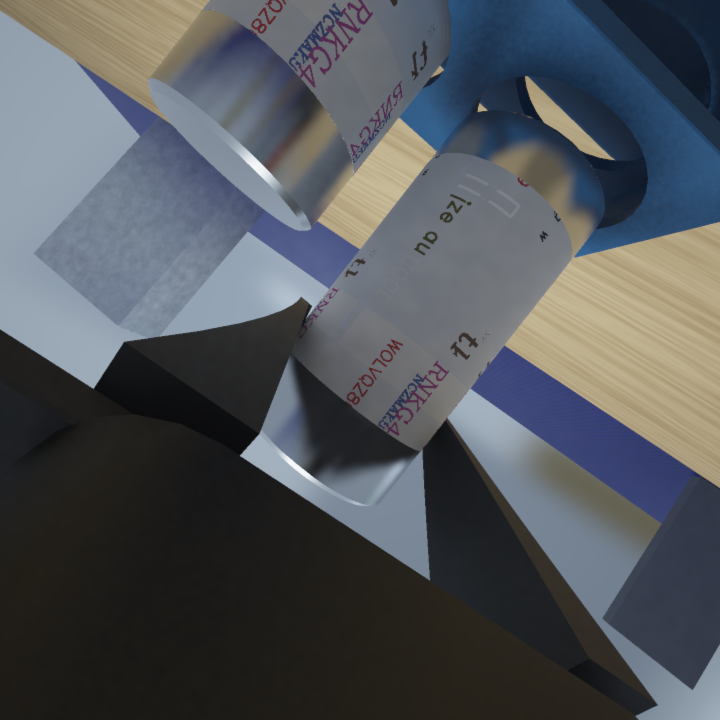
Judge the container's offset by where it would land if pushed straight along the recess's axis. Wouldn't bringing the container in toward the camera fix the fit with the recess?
Yes
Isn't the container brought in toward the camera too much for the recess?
No
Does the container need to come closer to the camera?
Yes.
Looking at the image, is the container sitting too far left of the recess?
Yes
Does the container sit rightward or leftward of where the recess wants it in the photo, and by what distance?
Leftward, 3.2 mm
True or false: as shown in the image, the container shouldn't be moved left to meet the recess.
True
